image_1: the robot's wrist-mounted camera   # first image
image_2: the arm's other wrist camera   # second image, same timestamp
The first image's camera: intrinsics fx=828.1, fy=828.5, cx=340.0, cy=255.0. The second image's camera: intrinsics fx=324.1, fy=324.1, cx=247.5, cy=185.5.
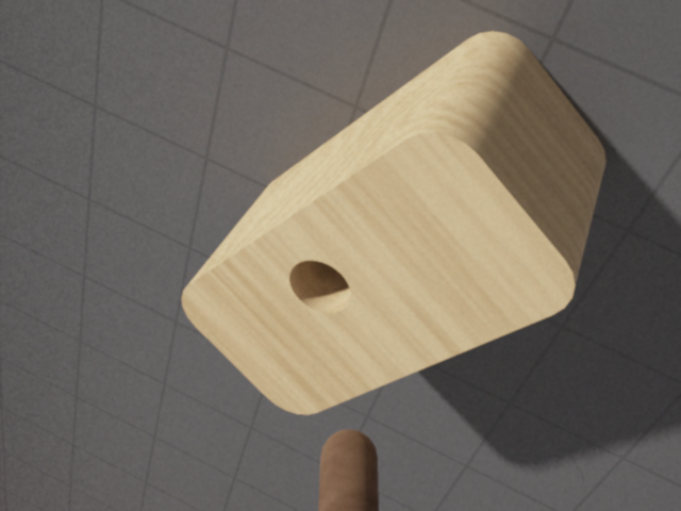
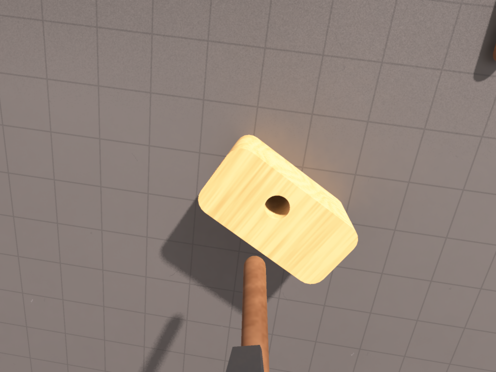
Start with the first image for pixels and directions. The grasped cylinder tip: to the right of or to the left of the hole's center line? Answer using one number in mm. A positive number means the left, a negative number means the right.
-13

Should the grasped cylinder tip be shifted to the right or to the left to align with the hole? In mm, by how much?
Left, 13 mm

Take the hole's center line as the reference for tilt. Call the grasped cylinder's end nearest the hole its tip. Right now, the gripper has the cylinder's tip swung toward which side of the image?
Left

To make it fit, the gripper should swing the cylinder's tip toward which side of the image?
Right

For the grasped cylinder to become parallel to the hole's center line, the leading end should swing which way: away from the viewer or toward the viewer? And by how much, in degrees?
Toward, 8 degrees

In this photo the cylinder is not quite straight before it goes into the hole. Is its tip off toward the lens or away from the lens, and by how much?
Away from the lens, 8°

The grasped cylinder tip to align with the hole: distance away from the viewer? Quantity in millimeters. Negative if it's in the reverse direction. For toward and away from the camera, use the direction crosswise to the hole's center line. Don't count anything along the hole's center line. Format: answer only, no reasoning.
-5

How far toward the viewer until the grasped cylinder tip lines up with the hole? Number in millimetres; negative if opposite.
5
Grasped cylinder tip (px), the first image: (349, 436)
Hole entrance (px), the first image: (319, 287)
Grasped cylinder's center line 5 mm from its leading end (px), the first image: (349, 468)
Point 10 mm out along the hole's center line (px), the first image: (290, 334)
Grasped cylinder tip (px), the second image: (254, 258)
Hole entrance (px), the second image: (277, 207)
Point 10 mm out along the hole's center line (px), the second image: (277, 218)
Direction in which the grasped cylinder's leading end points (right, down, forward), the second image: [0.02, -0.61, 0.79]
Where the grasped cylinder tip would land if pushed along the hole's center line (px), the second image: (257, 236)
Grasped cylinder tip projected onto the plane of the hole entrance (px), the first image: (389, 351)

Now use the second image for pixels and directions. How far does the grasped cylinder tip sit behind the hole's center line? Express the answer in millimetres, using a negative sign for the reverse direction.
12

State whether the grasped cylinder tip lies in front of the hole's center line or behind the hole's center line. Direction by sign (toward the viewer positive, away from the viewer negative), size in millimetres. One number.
-12
